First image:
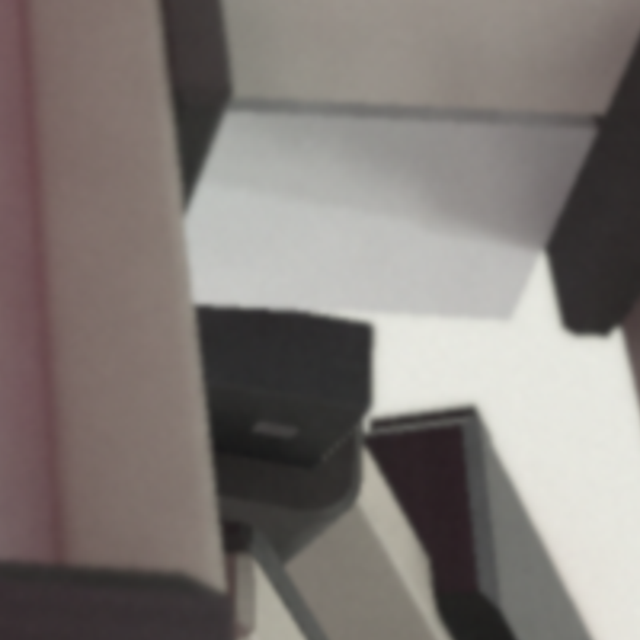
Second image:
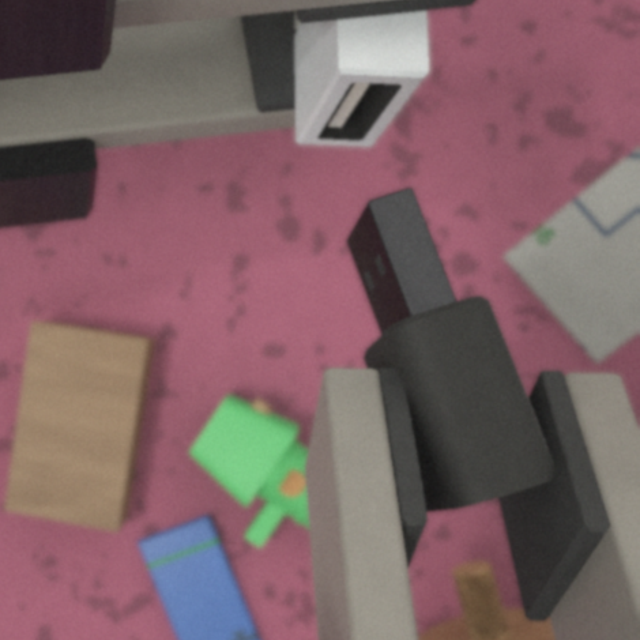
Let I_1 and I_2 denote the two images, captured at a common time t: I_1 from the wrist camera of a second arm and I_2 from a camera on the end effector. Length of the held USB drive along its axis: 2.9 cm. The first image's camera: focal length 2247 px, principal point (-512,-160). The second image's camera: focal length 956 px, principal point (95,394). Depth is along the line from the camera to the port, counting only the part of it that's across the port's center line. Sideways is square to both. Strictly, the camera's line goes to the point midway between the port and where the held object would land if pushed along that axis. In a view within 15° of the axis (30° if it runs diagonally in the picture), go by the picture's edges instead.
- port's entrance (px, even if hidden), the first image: (298,236)
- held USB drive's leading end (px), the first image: (246,343)
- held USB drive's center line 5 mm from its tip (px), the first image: (225,372)
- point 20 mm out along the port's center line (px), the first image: (218,481)
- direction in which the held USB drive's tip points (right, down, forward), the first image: [-0.09, -0.48, -0.87]
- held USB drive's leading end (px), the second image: (376,213)
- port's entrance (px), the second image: (357,113)
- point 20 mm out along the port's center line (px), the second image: (361,304)
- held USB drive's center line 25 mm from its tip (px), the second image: (467,451)
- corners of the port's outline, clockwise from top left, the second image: (351,81), (403,84), (362,141), (316,139)
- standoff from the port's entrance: 11 mm
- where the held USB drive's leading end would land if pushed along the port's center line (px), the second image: (373,114)
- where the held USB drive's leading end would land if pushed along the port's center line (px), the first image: (290,205)

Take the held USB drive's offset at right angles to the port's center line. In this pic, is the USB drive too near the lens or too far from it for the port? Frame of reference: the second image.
Too far

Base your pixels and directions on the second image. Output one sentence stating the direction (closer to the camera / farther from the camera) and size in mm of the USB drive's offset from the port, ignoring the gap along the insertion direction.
The USB drive is 1 mm farther from the camera.

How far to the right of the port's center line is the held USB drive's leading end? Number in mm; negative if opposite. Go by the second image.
2

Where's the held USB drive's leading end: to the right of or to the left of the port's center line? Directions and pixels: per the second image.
right

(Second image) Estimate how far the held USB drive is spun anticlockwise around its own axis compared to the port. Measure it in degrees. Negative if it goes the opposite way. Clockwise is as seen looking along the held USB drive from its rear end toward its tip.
7

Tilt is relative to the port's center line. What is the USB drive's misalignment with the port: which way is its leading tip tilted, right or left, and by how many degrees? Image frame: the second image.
Left, 18 degrees

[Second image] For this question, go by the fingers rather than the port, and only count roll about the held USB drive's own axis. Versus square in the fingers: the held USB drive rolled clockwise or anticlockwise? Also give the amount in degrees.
0°
